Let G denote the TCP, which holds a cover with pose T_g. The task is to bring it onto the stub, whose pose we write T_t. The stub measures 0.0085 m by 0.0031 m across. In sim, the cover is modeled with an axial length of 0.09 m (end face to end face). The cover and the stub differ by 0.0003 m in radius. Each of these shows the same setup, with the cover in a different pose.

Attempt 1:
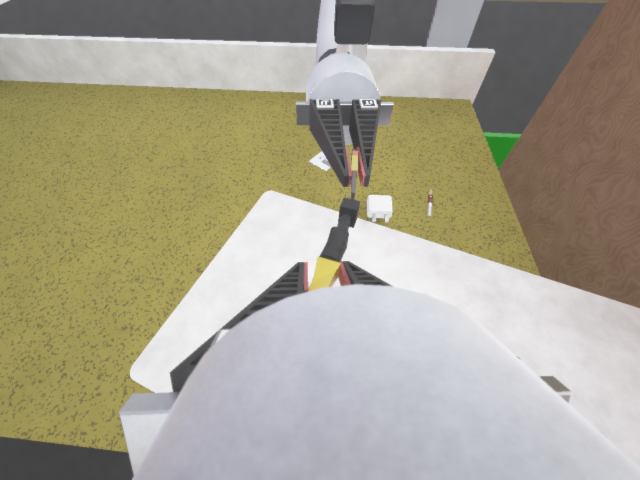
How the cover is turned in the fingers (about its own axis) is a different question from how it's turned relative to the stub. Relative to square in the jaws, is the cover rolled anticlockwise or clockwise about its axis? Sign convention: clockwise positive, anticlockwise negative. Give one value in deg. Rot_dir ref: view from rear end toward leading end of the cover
1
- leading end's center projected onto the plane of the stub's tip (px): [351, 196]

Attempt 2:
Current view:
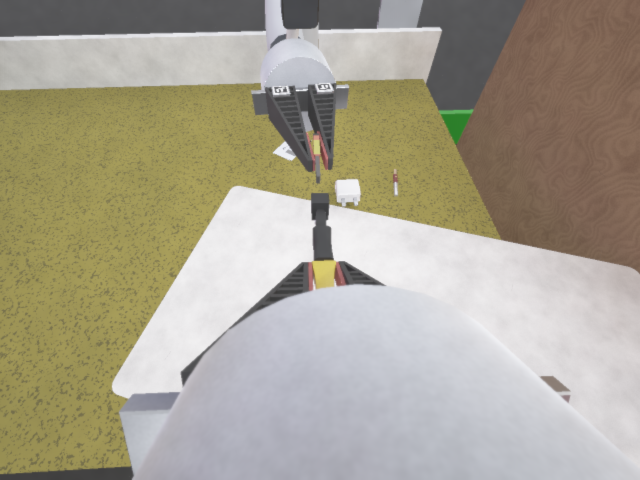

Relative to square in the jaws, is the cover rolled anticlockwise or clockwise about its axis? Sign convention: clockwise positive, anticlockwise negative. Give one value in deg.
0
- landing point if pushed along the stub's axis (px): [318, 179]

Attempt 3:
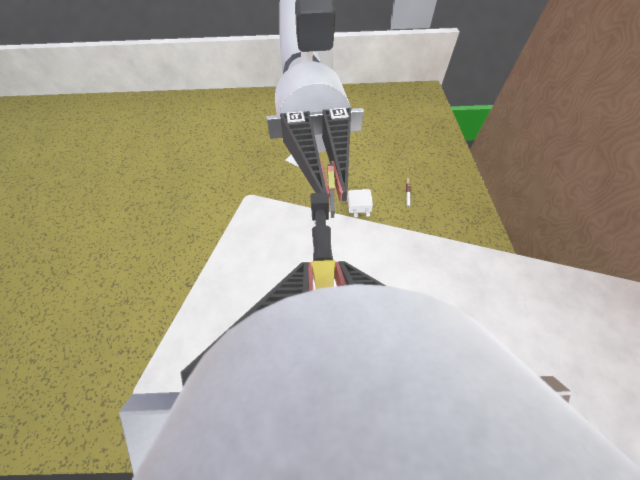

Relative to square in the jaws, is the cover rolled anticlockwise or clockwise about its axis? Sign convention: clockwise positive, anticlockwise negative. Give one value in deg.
-3
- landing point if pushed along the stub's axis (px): [319, 198]
